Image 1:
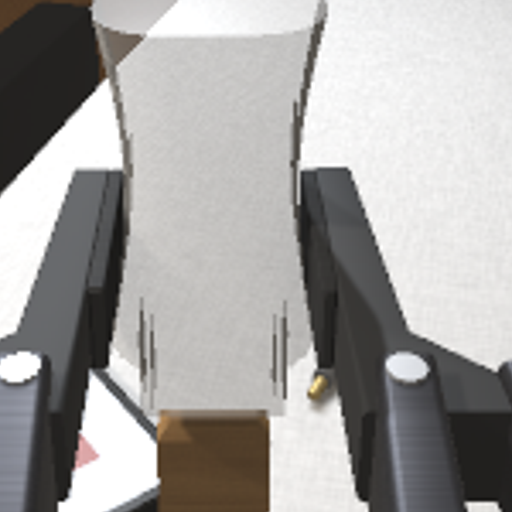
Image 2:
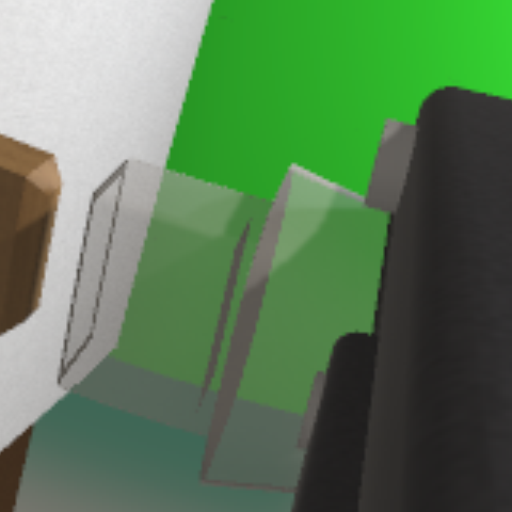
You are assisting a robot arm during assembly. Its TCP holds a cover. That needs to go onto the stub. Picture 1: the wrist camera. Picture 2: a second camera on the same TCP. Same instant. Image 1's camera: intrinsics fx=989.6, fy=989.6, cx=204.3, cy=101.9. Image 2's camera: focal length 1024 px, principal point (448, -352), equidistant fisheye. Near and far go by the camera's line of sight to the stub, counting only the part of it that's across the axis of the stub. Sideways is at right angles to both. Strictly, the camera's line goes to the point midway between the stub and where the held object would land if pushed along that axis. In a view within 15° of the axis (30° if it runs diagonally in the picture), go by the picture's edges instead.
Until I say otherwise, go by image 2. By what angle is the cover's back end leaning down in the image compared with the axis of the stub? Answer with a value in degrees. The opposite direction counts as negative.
0
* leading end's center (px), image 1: (213, 392)
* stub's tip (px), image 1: (213, 417)
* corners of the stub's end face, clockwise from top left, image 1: (169, 409), (257, 409), (258, 425), (168, 425)
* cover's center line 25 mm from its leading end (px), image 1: (212, 269)
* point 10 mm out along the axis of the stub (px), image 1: (213, 371)
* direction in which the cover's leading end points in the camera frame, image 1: [0.01, 0.91, 0.42]
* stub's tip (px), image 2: (43, 253)
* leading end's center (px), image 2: (91, 272)
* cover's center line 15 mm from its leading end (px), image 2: (235, 318)
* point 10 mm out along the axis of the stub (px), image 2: (135, 287)
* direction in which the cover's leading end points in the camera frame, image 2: [-0.97, -0.24, 0.04]
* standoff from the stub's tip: 5.3 mm
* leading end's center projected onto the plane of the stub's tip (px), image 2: (43, 254)
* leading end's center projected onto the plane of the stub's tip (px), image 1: (213, 417)
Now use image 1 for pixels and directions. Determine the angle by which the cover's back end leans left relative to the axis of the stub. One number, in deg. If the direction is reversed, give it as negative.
0
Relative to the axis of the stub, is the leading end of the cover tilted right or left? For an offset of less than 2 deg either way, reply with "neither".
neither
